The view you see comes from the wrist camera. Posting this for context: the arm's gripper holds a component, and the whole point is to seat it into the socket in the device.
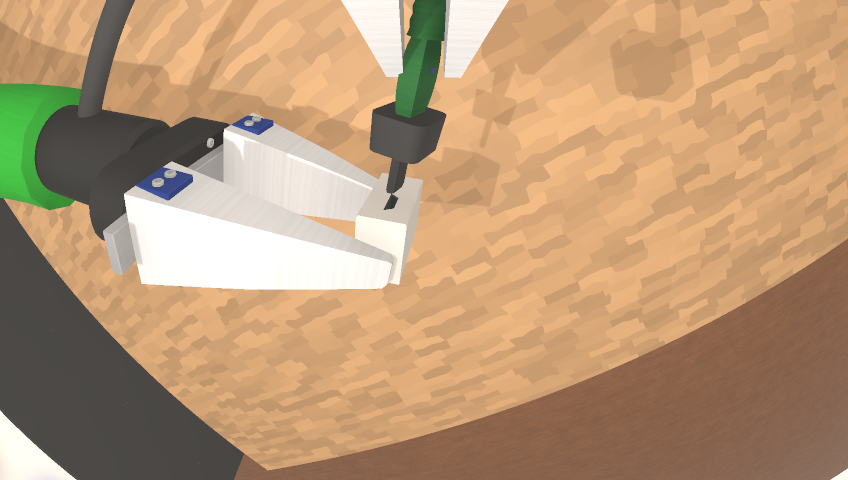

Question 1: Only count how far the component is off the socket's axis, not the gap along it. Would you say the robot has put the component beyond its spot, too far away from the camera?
No
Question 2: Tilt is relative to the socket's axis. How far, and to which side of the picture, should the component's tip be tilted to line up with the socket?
4° to the right
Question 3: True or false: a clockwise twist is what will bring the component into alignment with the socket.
False
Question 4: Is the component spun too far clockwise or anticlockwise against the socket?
clockwise
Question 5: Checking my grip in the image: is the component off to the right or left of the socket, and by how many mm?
Right, 1 mm
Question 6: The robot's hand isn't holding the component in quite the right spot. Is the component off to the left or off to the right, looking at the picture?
It's off to the right.
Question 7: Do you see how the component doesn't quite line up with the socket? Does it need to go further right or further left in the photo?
It needs to go further left.
